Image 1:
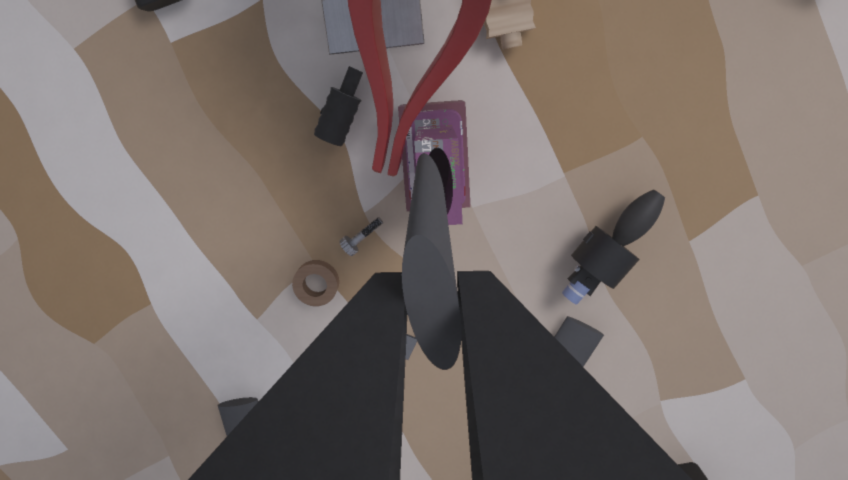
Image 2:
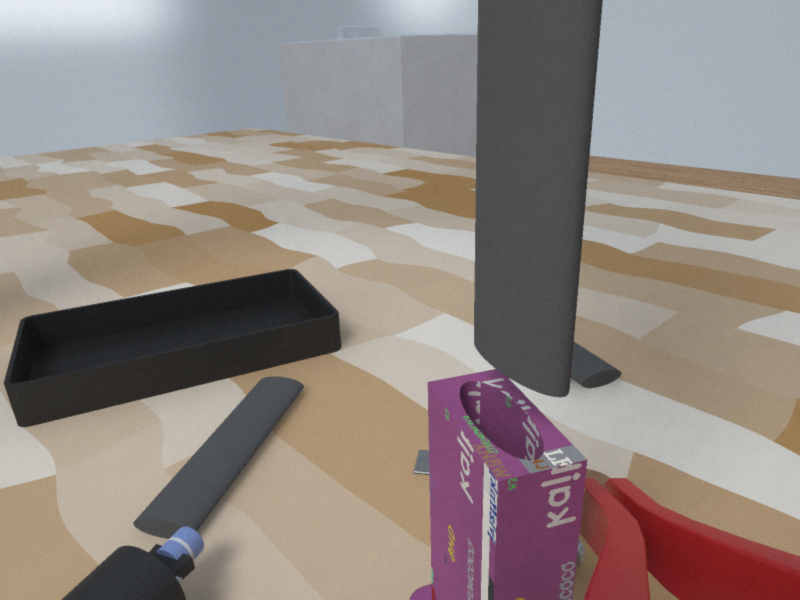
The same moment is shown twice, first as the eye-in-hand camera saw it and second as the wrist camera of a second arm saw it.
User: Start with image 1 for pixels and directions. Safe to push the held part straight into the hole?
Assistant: Not yet. Turn the held part 8° clockwise, as seen from its rear end. Move the held part 3.3 mm right. Then guide it straight in.
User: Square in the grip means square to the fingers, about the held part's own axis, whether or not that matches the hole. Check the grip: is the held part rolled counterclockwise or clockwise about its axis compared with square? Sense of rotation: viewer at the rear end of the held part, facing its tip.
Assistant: counterclockwise
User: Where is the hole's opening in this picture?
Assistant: (439, 183)
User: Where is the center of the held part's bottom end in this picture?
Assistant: (430, 188)
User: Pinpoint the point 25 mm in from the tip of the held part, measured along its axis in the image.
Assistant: (430, 203)
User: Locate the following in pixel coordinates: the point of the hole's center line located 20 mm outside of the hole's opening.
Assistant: (440, 193)
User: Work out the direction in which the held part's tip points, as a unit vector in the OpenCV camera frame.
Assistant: [0.01, -0.28, 0.96]
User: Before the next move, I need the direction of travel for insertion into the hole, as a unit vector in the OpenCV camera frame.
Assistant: [0.01, -0.27, 0.96]
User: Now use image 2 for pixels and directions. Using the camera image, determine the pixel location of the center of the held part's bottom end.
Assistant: (517, 363)
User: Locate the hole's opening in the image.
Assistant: (498, 416)
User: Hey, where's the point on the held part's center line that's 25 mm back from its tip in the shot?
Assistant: (523, 230)
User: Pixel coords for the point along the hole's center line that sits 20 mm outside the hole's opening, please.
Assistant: (501, 319)
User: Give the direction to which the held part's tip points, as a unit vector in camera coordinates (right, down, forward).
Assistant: [0.04, 0.92, 0.39]
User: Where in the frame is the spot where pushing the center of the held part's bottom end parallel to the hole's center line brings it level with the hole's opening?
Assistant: (515, 414)
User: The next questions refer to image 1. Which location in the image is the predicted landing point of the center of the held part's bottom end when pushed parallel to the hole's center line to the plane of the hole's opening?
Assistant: (430, 183)
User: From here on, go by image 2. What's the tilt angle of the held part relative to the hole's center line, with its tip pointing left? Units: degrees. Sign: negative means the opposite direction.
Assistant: 0
